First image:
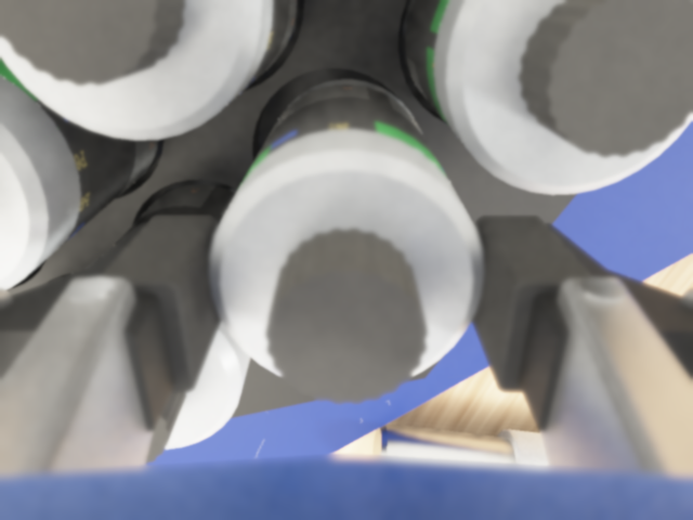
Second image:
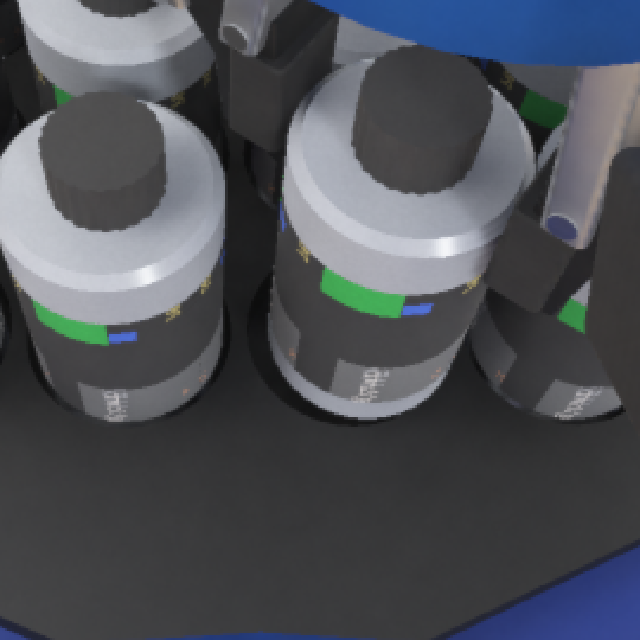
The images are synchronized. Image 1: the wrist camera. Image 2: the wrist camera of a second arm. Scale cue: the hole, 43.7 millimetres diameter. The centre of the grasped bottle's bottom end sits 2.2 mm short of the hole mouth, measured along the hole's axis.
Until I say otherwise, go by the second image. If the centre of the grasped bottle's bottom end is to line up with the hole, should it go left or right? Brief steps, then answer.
Leading end at [360, 334], hole at [347, 330]
Gap along the axis ≈ 2.2 mm
Pushed straight in, it lands at [358, 339]
Its miss has a component of 13.5 px right
Scale that way ≈ 4.65 px/mm
Offset = 13.5 / 4.65 = 2.9 mm
Final answer: left
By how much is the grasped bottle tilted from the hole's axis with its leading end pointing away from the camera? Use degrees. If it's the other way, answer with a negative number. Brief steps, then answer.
Leading end at [360, 334]
50 mm back along its center line: [395, 208]
If it were straight, that would be at [396, 208]
The difference has a component of 0.2 px away from the camera
At about 4.78 px/mm, that's 0.2 / 4.78 = 0.0 mm
Its rear end leans asin(0.0 / 50) = 0° that way
Final answer: 0
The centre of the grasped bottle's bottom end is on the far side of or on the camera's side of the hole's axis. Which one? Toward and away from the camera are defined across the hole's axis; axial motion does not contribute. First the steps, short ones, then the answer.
The second image: leading end at [360, 334], hole at [347, 330]
The first image: leading end at [346, 158], hole at [334, 155]
Let g be the gap along the axis, d the offset away from the second image's camera, and s the offset to the right in the second image
s ≈ 2.9 mm
In the second image it looks -0.1 mm out along the axis: 0.45 g + 0.89 d - 0.01 s = -0.1
In the first image it looks 0.5 mm out along the axis: 0.27 g - 0.88 d - 0.39 s = 0.5
Solving: g = 2.2 mm, d = -1.2 mm
Final answer: camera's side
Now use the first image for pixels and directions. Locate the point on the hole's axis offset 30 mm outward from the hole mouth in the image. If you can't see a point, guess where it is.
[332, 193]
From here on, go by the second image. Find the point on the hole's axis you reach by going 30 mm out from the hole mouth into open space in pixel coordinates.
[364, 262]
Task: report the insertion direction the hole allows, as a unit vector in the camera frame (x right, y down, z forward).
[-0.04, 0.52, 0.85]
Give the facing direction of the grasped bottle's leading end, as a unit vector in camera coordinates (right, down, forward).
[-0.04, 0.52, 0.85]
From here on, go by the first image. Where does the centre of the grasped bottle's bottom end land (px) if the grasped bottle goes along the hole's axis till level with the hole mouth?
[346, 155]
